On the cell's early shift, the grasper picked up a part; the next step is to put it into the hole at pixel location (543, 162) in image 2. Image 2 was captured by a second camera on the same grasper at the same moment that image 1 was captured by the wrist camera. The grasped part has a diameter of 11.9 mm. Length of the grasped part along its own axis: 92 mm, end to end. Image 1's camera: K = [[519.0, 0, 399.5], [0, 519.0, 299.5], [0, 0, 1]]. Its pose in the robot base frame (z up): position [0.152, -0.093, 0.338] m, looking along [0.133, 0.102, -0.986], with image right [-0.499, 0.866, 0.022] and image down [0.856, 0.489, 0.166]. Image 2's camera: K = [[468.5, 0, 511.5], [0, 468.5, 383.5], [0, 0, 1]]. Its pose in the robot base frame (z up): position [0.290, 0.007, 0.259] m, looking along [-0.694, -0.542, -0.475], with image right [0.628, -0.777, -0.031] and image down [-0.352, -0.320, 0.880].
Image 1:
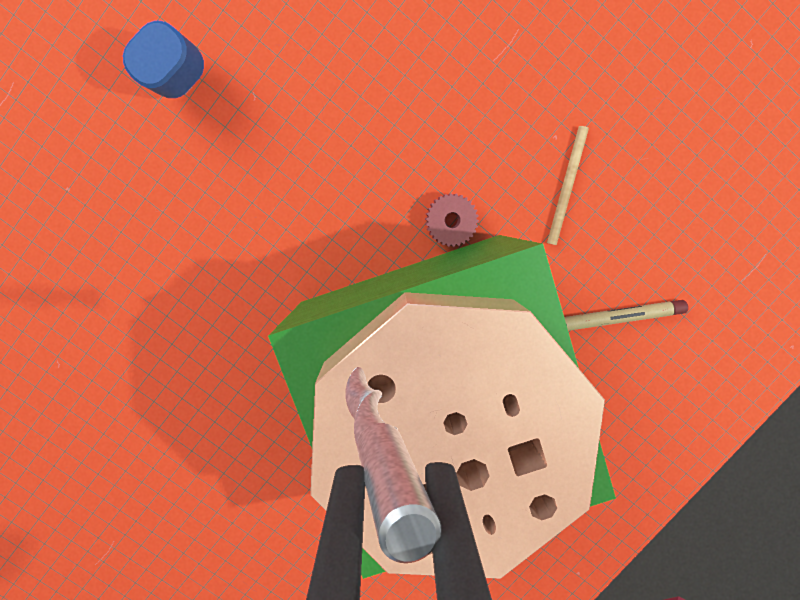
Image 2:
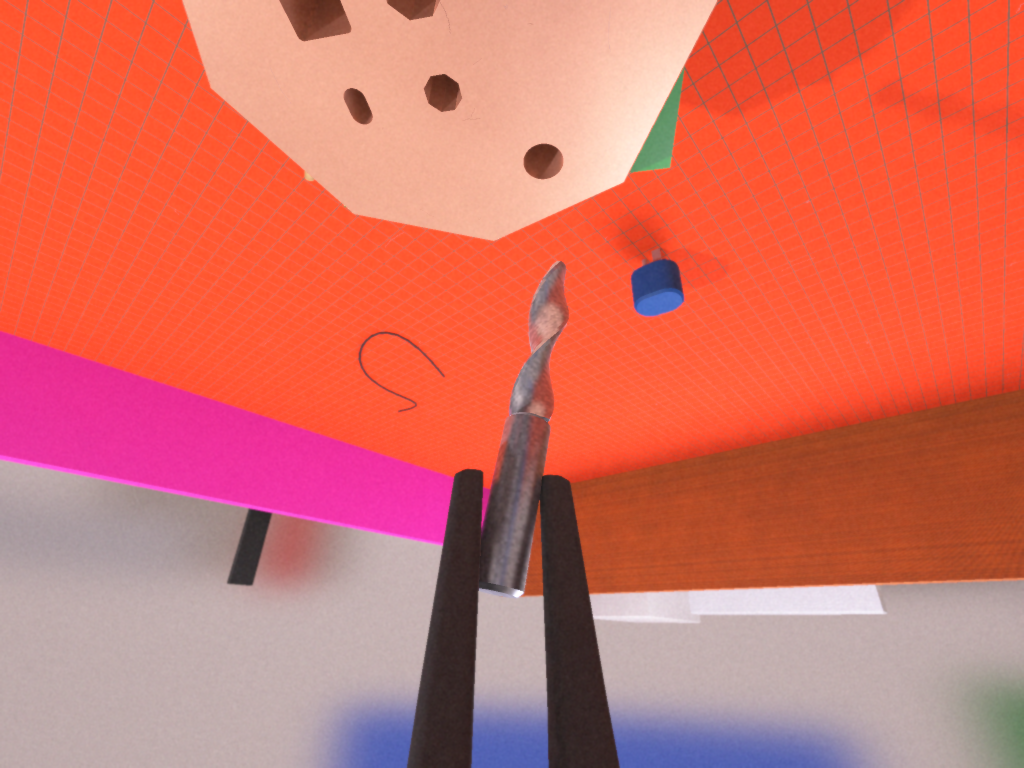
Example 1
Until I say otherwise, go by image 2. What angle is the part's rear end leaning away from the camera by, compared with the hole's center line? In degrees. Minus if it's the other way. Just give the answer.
-2
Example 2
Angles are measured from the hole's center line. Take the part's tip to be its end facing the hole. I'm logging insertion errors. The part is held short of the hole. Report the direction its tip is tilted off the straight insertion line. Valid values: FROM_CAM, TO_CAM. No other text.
FROM_CAM
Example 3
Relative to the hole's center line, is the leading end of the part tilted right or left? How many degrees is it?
Right, 9°
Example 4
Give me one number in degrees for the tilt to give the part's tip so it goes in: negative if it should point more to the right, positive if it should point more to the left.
+9°
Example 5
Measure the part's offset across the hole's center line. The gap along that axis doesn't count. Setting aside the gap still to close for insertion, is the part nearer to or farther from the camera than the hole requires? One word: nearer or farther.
farther
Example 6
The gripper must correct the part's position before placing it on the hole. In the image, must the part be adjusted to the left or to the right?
To the left
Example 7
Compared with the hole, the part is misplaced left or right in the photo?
Right
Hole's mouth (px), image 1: (380, 388)
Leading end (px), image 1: (359, 382)
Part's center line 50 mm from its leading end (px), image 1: (378, 441)
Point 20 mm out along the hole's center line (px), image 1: (380, 406)
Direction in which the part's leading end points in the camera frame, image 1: [-0.18, -0.15, 0.97]
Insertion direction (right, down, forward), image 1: [-0.02, -0.17, 0.99]
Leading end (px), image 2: (556, 274)
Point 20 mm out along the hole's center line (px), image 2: (543, 206)
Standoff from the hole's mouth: 33 mm
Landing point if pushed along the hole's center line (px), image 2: (555, 200)
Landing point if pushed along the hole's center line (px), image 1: (363, 357)
